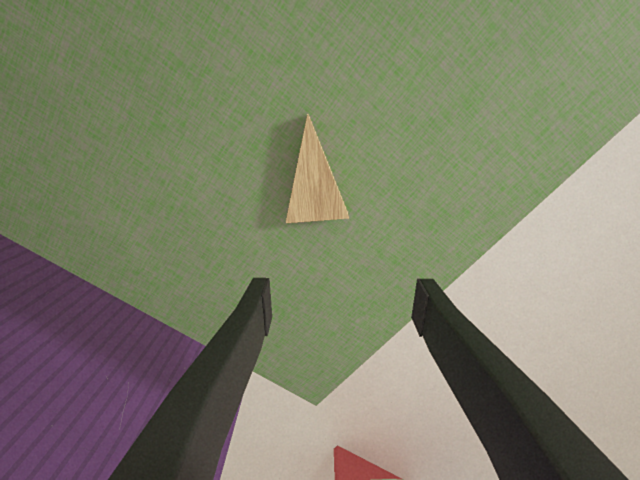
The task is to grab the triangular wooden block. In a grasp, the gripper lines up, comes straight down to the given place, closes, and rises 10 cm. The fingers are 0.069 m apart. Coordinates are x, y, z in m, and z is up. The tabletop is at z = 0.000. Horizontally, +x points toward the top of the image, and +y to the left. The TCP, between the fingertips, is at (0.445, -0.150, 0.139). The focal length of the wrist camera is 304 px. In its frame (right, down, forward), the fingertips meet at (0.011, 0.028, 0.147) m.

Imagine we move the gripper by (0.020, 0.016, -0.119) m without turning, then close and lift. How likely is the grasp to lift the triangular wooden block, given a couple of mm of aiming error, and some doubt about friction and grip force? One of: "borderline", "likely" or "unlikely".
unlikely

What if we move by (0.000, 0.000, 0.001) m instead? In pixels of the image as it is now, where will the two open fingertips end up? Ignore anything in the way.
(270, 299) and (414, 300)

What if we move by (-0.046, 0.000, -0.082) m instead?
(290, 288) and (377, 288)

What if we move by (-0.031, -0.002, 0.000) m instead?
(278, 347) and (410, 348)

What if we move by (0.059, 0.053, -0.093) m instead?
(209, 148) and (309, 148)
